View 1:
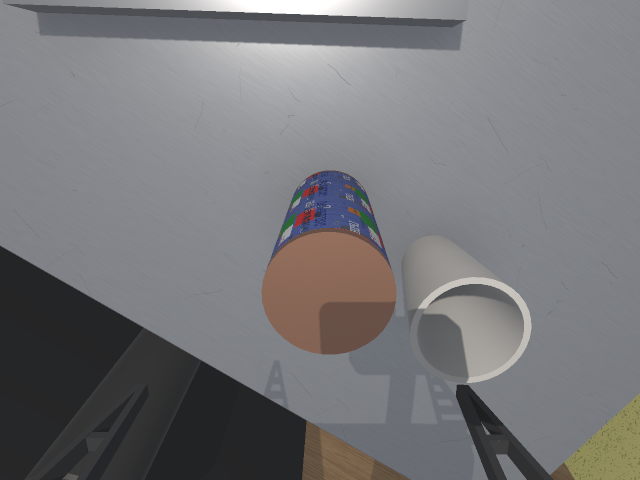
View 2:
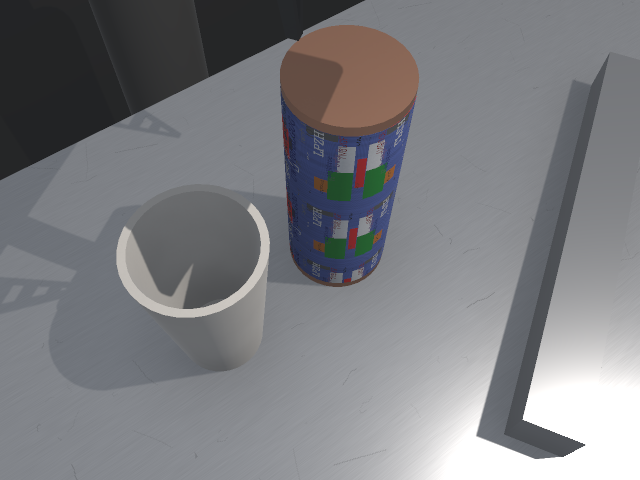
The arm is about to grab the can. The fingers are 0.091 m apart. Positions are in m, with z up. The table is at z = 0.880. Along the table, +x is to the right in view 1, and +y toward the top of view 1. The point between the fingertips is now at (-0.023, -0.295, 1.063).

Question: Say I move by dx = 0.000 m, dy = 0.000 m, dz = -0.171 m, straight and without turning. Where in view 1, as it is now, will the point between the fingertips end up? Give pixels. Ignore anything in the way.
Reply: (318, 224)

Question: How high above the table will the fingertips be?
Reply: 0.013 m

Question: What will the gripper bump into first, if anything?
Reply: The can
